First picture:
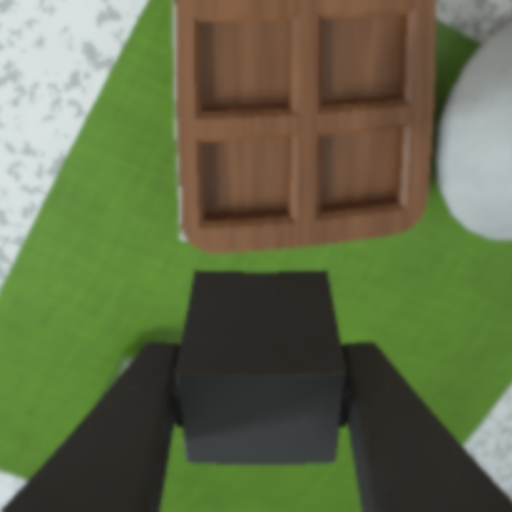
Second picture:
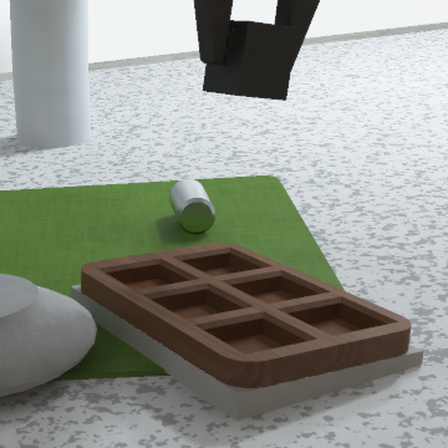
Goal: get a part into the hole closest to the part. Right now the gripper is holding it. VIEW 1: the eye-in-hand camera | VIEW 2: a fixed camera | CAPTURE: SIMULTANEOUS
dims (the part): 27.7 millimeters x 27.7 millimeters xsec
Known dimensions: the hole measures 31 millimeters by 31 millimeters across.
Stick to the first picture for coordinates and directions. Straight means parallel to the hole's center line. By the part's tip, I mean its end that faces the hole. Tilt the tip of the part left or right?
Left
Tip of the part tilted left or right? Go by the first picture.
Right
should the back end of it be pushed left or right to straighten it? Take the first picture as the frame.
right
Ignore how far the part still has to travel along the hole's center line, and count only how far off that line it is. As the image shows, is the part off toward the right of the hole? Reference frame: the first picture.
No
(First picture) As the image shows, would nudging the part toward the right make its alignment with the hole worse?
No
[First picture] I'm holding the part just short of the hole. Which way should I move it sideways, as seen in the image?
Right.
